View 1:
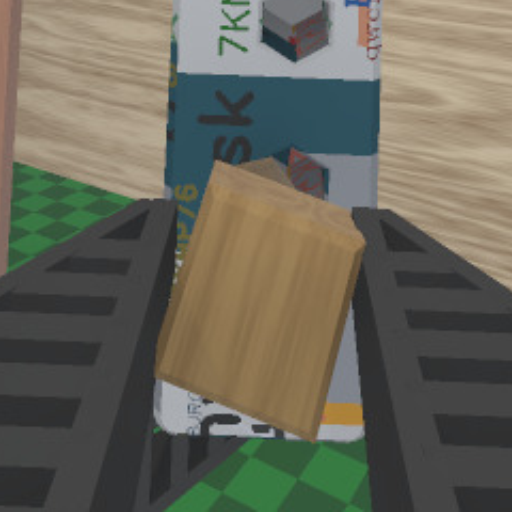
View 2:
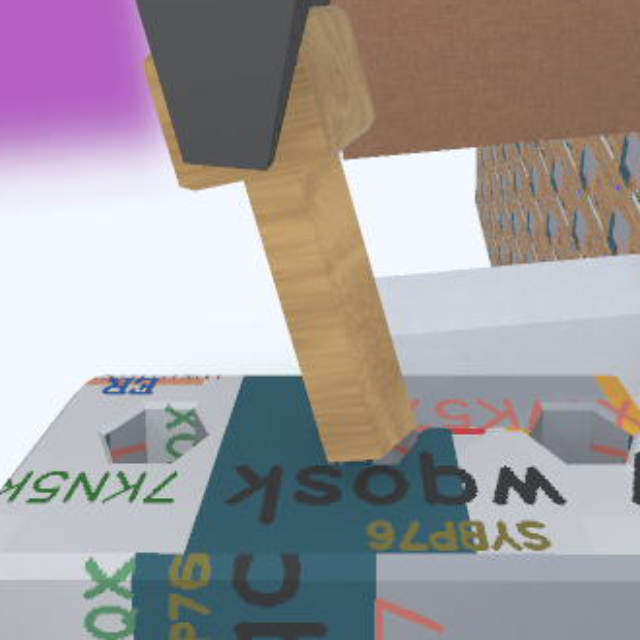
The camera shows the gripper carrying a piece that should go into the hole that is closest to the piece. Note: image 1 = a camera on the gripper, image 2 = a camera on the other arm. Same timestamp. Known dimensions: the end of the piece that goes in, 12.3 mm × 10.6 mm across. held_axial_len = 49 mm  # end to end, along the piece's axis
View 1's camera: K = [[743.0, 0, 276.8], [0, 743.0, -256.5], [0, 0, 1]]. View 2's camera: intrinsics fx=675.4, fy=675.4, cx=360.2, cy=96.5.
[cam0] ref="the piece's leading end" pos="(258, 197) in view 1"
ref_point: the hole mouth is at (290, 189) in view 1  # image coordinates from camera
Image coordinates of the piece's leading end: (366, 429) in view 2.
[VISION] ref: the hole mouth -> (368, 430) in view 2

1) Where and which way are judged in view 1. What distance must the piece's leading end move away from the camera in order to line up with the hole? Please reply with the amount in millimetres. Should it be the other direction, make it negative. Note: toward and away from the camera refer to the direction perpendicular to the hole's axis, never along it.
+0.4
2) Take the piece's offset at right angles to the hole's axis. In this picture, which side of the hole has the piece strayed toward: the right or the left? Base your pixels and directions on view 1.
It has strayed toward the left.
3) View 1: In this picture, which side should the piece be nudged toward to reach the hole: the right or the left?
It should be nudged toward the right.
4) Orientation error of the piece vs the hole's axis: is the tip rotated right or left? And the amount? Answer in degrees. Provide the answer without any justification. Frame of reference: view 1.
Left, 1°
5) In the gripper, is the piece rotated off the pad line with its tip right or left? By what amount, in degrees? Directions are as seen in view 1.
Left, 1°
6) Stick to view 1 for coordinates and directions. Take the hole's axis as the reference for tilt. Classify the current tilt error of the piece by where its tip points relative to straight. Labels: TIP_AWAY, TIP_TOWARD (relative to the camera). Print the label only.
TIP_AWAY
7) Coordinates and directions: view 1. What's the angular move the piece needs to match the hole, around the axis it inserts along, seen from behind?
17 degrees counterclockwise
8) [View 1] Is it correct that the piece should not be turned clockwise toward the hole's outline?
Yes
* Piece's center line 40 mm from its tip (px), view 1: (259, 280)
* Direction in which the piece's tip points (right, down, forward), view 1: [-0.02, 0.35, 0.94]
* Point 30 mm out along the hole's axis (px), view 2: (368, 196)
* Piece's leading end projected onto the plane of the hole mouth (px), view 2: (366, 456)
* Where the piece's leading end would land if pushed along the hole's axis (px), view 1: (259, 187)
